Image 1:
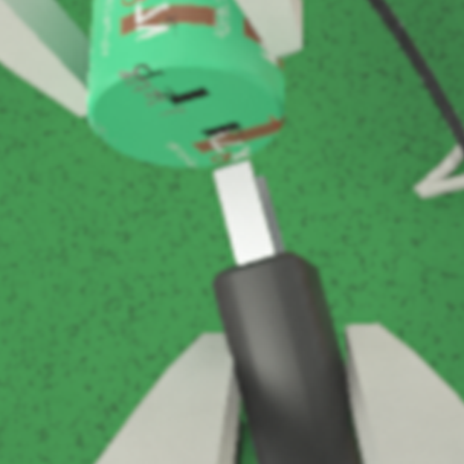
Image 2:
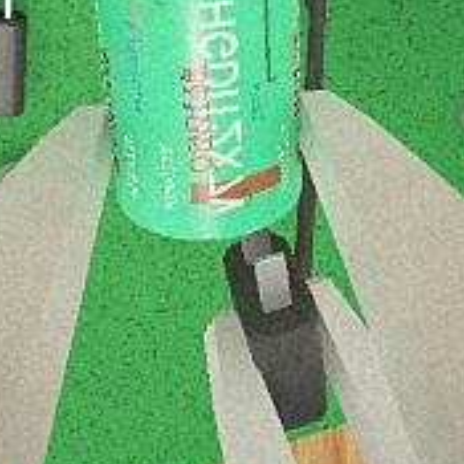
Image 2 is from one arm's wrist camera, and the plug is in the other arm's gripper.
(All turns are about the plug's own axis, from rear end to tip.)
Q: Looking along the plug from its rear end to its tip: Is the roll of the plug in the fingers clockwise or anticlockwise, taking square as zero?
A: anticlockwise
